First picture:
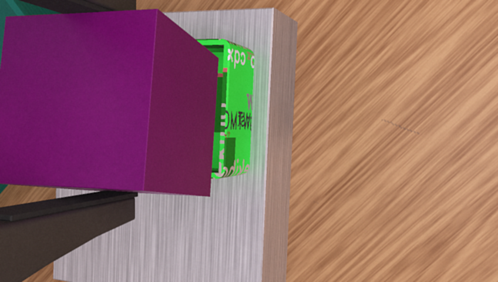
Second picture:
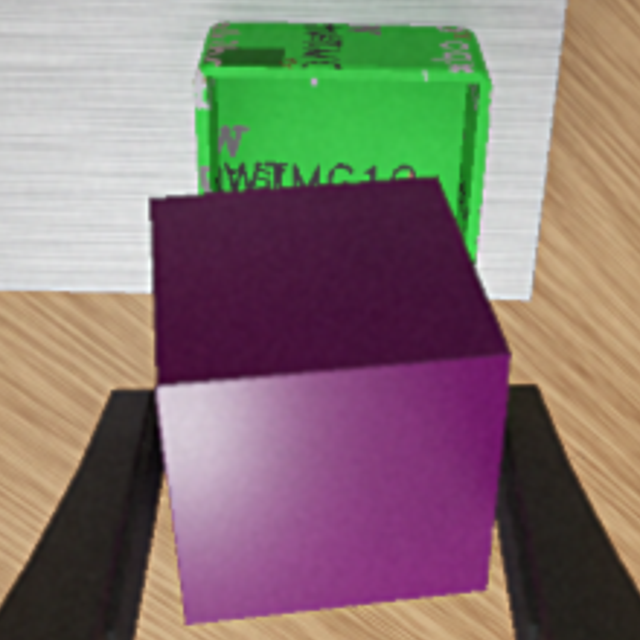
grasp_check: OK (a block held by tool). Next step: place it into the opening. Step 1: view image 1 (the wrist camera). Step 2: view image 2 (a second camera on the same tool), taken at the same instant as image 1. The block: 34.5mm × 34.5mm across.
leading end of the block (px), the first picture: [151, 125]
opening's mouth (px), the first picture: [165, 107]
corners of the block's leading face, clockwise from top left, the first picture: [97, 61], [219, 58], [210, 196], [85, 190]
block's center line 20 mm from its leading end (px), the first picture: [110, 111]
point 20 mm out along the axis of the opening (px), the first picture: [124, 103]
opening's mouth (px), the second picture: [340, 204]
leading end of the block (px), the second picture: [298, 303]
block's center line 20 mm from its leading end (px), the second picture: [318, 404]
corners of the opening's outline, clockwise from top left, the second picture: [206, 76], [480, 82], [459, 319], [214, 314]
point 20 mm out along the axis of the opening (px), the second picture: [341, 274]
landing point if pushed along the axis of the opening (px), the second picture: [301, 243]
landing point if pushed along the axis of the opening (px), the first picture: [183, 126]
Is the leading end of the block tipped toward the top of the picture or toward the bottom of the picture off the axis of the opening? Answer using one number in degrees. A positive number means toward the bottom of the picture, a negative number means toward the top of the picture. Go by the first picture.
8
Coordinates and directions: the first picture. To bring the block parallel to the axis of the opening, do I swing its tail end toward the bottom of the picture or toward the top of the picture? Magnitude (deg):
down, 8 deg
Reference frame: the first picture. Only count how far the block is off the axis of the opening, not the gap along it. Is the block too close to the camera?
Yes.
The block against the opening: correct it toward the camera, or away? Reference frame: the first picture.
away
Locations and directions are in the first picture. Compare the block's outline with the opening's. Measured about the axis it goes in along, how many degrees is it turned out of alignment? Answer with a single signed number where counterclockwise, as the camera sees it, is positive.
+2 degrees
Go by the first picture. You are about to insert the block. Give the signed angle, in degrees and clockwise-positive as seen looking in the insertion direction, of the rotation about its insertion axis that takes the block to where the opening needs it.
+2°
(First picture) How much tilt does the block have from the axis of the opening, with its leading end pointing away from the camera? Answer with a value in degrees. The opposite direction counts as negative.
6
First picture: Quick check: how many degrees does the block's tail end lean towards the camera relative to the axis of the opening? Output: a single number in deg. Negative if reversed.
6
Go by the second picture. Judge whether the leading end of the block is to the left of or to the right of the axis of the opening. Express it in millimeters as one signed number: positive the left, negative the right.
5.3
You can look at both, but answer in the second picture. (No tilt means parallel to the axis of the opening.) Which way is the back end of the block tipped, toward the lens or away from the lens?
Away from the lens
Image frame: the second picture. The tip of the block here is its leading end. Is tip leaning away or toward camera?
toward
